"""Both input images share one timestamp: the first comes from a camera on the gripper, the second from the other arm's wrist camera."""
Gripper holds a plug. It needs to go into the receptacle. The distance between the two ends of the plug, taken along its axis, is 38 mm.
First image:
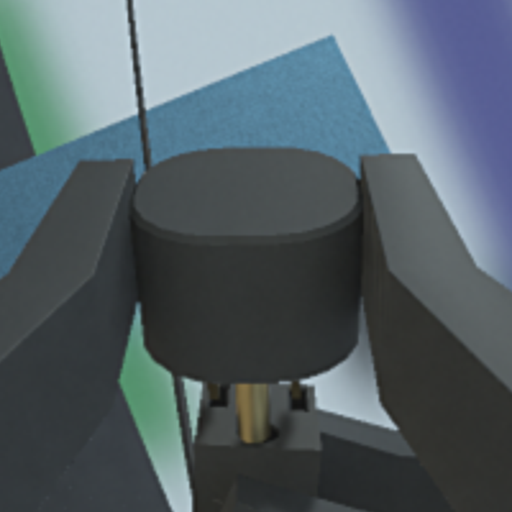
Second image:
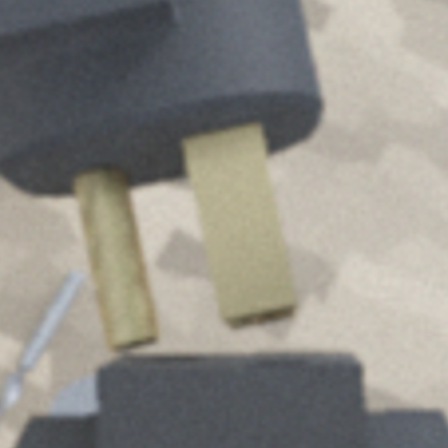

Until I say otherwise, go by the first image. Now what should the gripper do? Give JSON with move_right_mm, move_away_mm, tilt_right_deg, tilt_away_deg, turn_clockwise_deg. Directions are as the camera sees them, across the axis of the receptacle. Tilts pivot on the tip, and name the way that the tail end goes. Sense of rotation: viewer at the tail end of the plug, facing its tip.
{"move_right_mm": 0.6, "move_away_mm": 2.7, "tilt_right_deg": 4, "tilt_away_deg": 11, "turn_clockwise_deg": 0}
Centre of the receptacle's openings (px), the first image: (258, 412)
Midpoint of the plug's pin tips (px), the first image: (254, 409)
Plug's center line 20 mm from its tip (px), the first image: (250, 300)
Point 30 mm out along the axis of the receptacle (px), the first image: (269, 231)
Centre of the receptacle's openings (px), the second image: (234, 358)
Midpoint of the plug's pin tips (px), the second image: (202, 333)
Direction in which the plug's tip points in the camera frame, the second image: [0.21, 0.98, -0.01]
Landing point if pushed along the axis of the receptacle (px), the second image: (202, 358)
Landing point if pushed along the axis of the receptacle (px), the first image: (254, 420)
